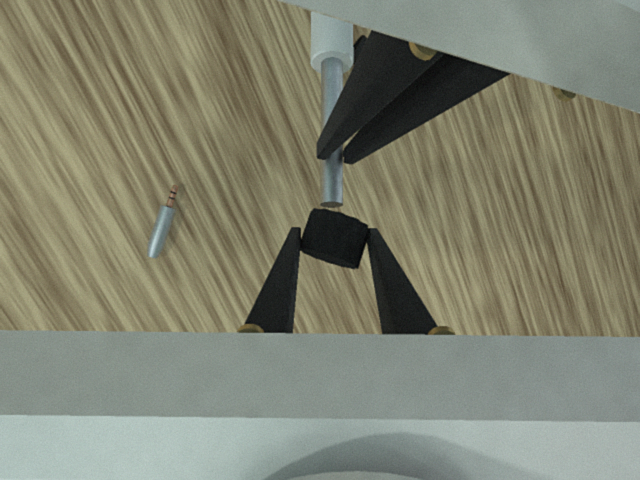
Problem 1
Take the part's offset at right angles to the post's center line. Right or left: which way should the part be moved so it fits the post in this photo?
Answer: left
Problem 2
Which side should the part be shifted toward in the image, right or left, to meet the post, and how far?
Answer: Left, 3 mm
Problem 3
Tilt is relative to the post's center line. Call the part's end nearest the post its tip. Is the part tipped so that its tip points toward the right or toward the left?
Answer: Its tip points toward the right.
